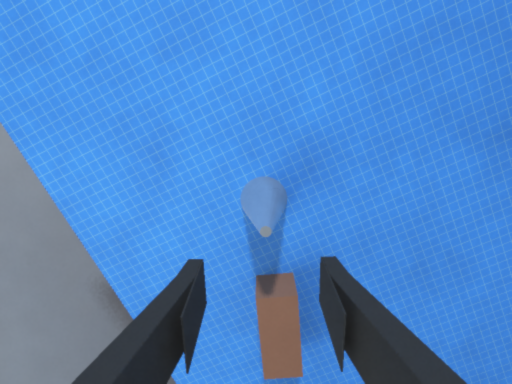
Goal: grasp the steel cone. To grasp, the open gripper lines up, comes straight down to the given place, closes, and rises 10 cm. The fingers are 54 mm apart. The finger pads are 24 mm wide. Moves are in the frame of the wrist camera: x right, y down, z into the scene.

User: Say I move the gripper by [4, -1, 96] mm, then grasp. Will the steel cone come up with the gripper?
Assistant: No.
